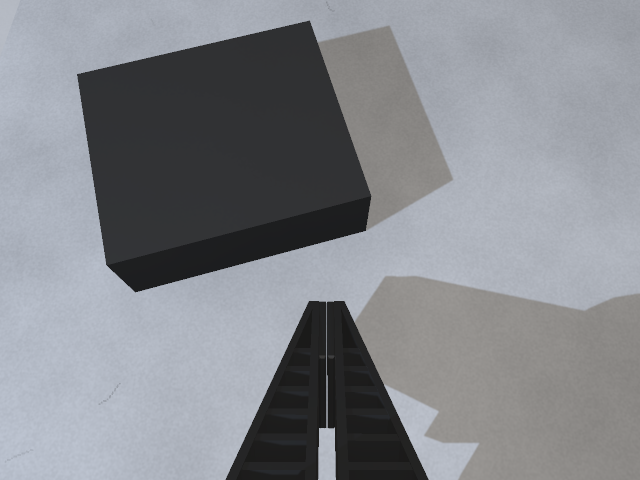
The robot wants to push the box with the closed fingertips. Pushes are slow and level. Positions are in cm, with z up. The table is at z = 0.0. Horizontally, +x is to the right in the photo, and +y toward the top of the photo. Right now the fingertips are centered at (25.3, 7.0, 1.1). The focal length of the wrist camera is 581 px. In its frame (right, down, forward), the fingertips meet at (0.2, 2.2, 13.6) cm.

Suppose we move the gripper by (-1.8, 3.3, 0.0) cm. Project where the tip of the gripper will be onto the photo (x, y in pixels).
(254, 205)

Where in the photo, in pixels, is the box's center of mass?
(224, 154)

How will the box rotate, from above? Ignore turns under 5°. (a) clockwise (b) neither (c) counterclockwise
b
